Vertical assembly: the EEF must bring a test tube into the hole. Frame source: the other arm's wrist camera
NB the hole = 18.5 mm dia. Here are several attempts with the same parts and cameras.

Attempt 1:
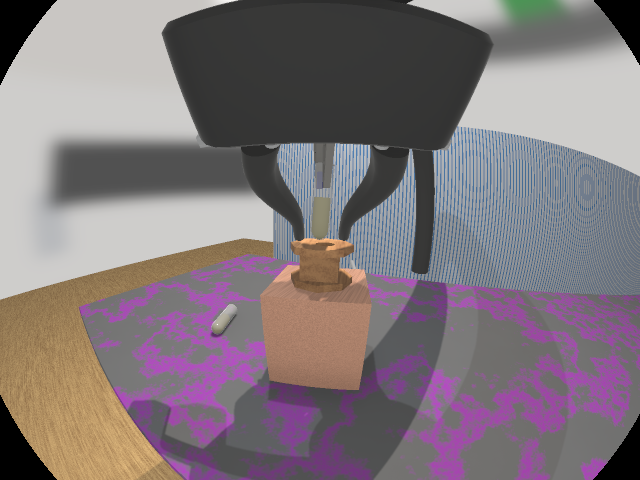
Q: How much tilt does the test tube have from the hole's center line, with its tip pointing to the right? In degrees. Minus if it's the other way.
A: -3
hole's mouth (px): (325, 244)
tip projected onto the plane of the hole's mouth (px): (318, 244)
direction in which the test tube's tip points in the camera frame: [-0.08, 0.98, 0.15]
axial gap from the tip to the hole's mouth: 4.8 mm

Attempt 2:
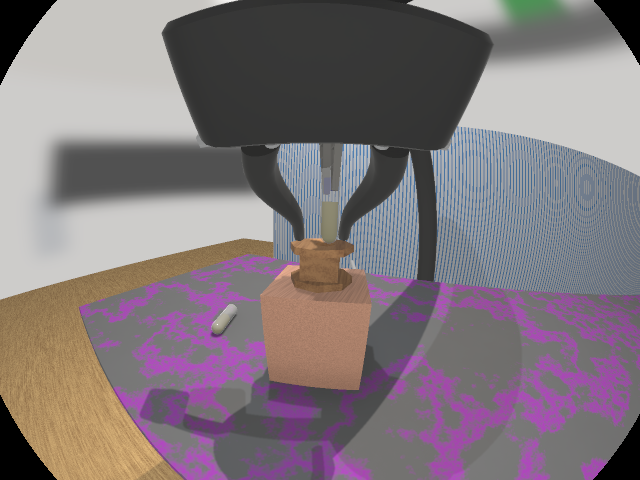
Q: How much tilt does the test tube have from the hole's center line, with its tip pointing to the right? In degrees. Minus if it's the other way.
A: 0
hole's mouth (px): (325, 244)
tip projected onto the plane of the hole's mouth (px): (328, 244)
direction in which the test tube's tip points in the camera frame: [-0.03, 0.98, 0.18]
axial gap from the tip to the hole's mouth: 1.1 mm

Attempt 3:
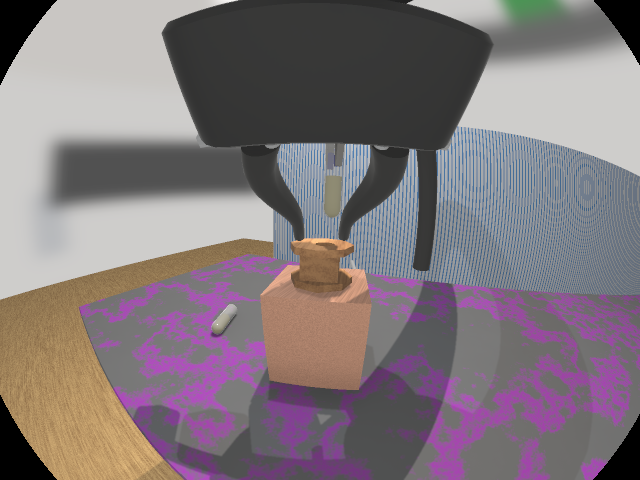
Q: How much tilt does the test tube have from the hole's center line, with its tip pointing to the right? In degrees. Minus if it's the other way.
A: -1
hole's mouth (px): (325, 244)
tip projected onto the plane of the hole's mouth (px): (330, 244)
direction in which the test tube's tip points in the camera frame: [-0.05, 0.98, 0.17]
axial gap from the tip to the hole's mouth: 24.8 mm

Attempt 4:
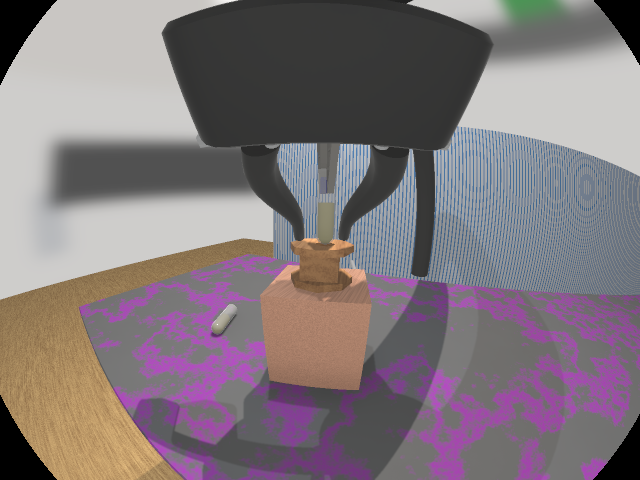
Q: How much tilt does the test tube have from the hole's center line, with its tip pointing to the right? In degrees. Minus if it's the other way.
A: 0
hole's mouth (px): (325, 244)
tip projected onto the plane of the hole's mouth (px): (325, 244)
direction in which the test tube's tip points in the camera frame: [-0.03, 0.98, 0.18]
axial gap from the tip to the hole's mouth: 0.1 mm
